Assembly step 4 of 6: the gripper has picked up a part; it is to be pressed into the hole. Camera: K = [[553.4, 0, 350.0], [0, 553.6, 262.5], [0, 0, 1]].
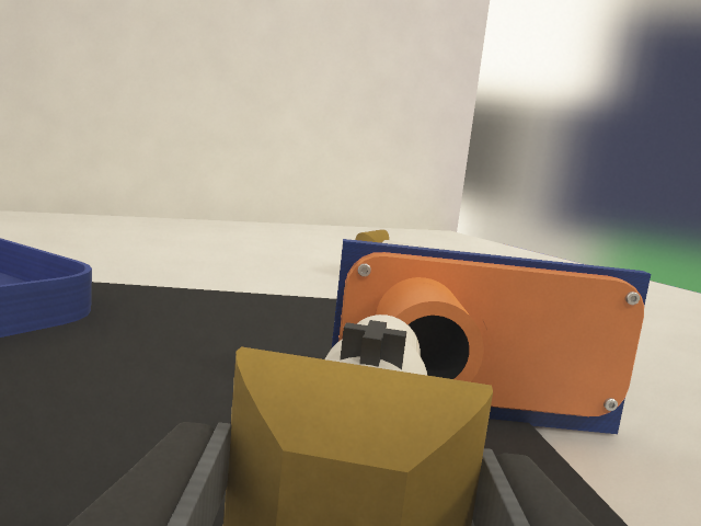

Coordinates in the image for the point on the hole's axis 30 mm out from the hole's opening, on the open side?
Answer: (453, 399)

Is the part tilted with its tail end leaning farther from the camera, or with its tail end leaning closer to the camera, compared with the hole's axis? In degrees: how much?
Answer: Closer, 4°

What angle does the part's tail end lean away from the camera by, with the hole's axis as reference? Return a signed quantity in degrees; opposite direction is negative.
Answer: -4

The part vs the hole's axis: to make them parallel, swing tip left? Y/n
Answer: Yes

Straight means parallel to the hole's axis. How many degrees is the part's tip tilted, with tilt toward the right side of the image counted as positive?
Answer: 8°

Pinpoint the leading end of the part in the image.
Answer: (382, 350)

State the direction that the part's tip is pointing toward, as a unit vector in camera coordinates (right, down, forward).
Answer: [0.14, -0.16, 0.98]

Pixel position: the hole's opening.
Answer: (432, 351)

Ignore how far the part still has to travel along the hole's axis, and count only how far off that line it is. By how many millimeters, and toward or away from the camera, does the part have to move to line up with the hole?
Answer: 6.3 mm away from the camera.

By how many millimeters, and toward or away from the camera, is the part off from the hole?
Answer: 6.3 mm toward the camera.

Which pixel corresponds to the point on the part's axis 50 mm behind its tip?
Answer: (356, 445)

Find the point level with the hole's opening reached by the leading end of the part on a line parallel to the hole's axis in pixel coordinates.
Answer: (381, 342)

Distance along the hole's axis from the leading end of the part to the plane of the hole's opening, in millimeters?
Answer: 5.6 mm
